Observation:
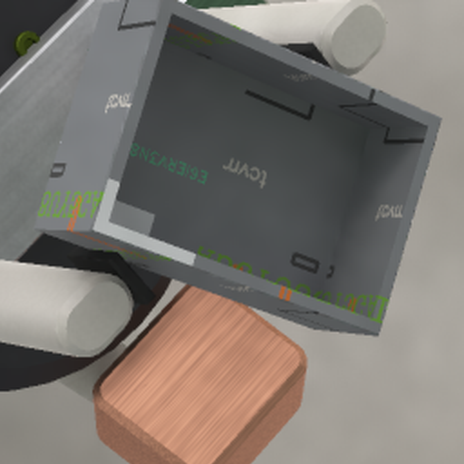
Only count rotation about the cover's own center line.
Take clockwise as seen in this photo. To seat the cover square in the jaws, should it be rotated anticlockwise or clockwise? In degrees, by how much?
27.4 deg clockwise
